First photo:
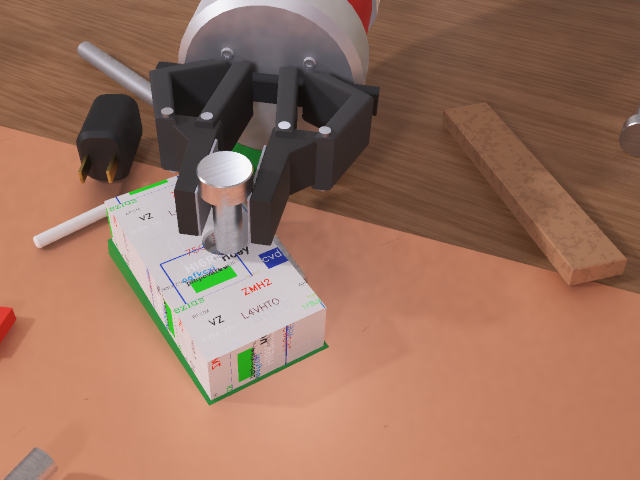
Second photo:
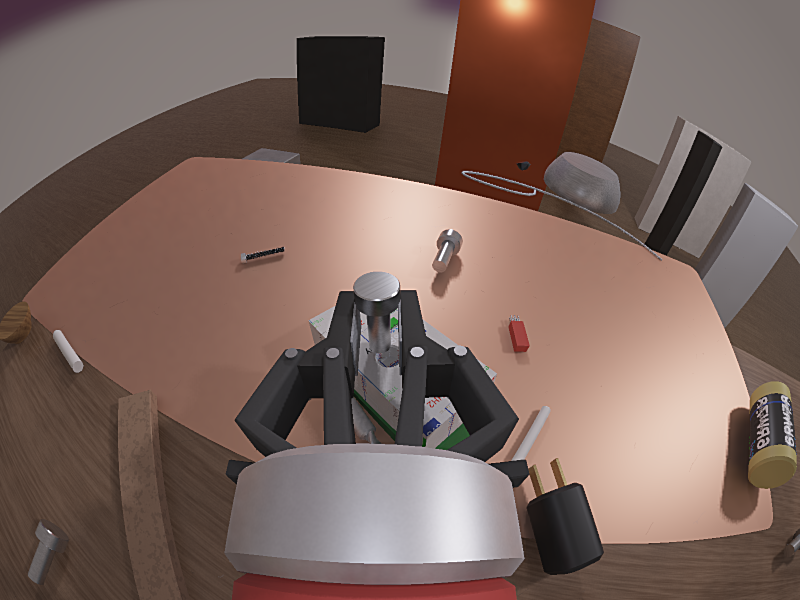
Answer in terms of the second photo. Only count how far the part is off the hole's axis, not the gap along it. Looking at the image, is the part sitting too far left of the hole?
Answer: Yes
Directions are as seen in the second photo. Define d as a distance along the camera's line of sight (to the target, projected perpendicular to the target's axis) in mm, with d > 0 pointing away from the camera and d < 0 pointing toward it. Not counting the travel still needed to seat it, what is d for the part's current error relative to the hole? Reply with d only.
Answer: 4
